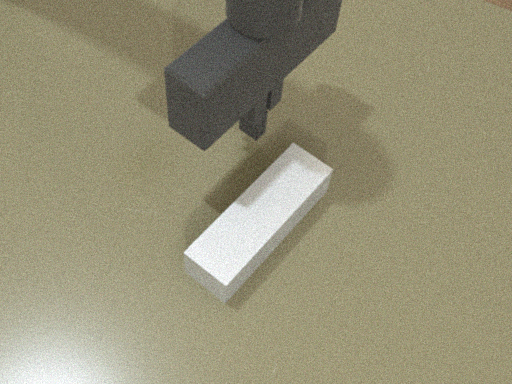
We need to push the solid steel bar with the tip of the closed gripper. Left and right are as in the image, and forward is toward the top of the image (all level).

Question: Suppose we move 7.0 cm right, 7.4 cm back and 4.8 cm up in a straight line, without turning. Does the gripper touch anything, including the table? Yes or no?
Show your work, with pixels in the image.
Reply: Path of the gripper's tip: (252, 130) to (354, 176)
Height above the table: 1.2 cm to 6.0 cm
After 3.6 cm, a finger hits the solid steel bar at (293, 145).
Answer: Yes
